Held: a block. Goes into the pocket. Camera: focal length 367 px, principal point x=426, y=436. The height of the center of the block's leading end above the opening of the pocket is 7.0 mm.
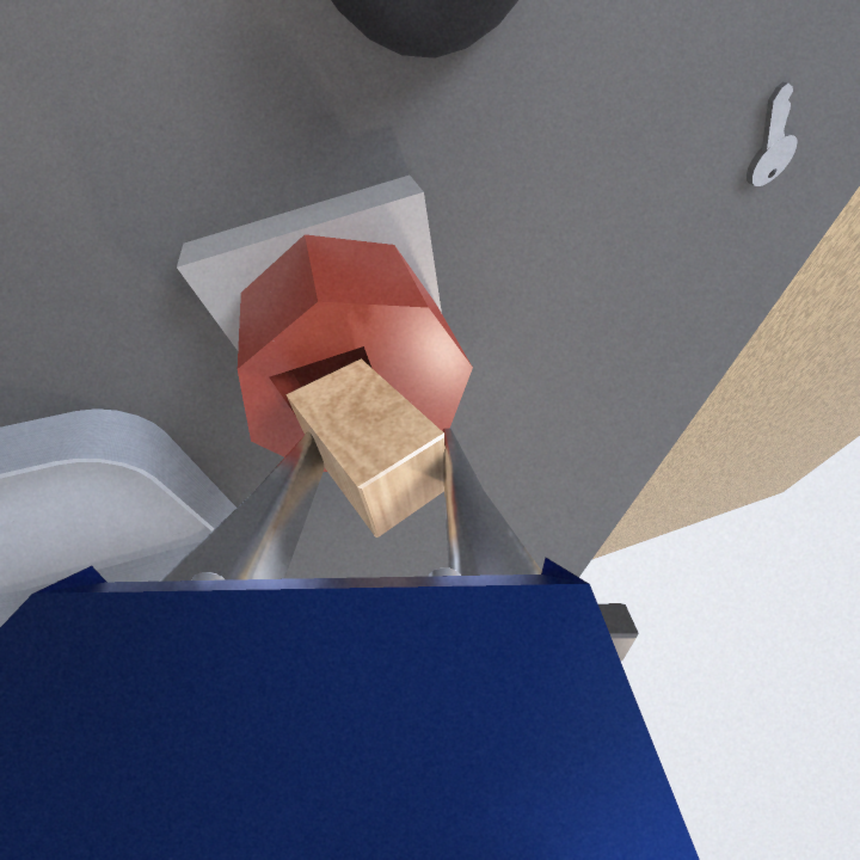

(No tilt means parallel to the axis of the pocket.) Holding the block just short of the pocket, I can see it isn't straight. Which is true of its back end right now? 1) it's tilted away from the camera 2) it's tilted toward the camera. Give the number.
2

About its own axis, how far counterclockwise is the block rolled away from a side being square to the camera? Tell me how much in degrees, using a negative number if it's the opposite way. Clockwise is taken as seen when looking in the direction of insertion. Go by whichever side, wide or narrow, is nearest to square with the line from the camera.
-17.1

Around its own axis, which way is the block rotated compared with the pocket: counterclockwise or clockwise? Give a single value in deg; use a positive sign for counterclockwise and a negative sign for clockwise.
-7.3

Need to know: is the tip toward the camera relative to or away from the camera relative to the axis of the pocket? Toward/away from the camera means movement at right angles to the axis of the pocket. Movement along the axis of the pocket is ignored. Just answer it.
Toward

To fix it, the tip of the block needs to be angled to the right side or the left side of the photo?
It needs to be angled to the right side.

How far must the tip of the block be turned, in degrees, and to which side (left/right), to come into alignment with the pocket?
20.6 degrees, right

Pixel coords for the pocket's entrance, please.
x=334, y=395

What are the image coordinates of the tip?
x=334, y=405

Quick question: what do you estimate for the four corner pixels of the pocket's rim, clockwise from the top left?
x=268, y=377, x=363, y=346, x=387, y=409, x=309, y=435

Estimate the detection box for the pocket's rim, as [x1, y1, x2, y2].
[268, 346, 387, 435]

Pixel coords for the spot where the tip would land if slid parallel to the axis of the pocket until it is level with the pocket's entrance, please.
x=332, y=391

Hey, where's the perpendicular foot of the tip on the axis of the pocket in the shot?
x=337, y=409
